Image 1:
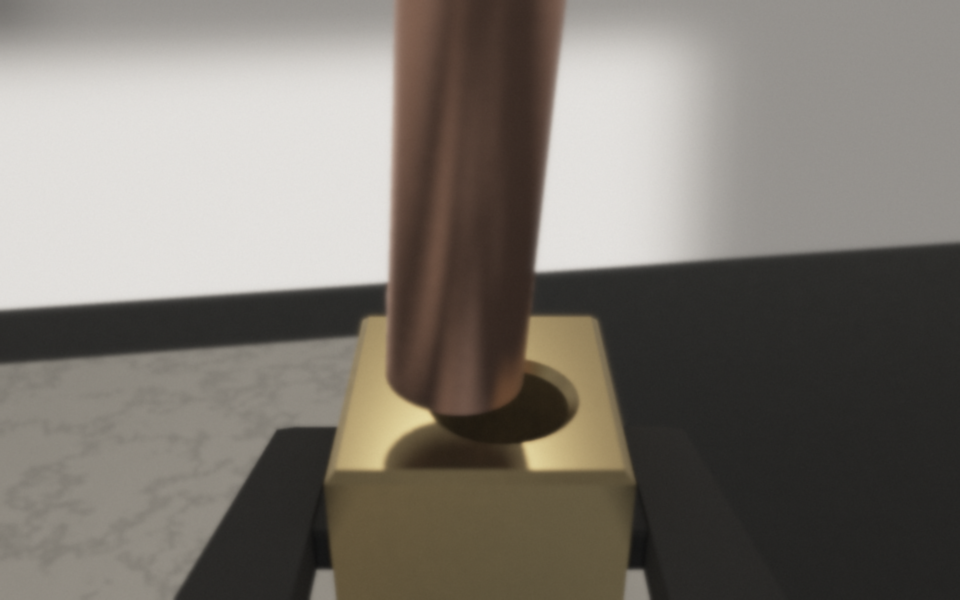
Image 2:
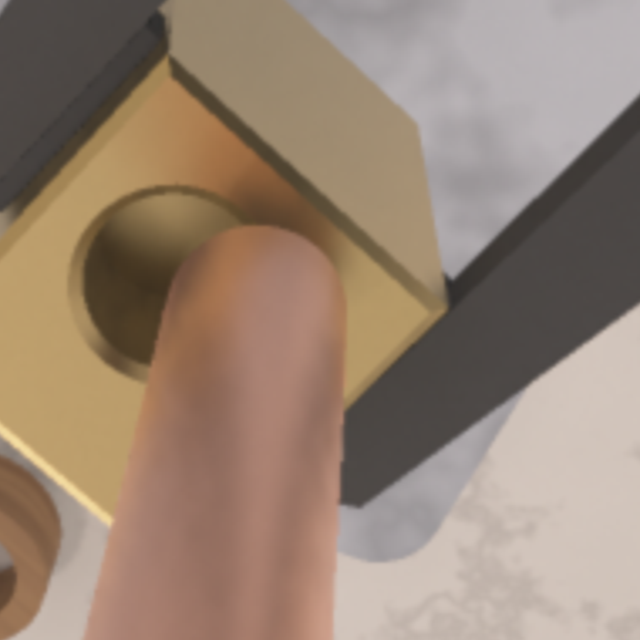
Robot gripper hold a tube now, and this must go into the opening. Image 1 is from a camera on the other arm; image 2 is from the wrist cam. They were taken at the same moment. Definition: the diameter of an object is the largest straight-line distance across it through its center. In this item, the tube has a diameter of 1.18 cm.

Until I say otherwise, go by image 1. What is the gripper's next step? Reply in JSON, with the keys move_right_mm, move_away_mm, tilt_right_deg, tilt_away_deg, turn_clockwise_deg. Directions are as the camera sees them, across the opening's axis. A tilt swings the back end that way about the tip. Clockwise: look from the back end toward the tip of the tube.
{"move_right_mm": 4.3, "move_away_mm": 3.7, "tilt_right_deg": -4, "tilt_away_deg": 1, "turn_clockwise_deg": 0}
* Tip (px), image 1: (454, 373)
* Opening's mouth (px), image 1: (502, 397)
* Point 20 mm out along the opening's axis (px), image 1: (505, 194)
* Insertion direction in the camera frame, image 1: [0.00, 0.88, 0.47]
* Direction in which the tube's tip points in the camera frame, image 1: [-0.07, 0.87, 0.49]
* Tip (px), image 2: (256, 314)
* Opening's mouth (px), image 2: (172, 287)
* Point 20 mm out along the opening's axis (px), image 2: (164, 393)
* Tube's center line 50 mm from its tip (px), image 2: (218, 580)
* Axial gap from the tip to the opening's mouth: 5 mm
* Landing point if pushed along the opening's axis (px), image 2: (256, 289)
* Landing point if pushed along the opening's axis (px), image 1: (455, 421)
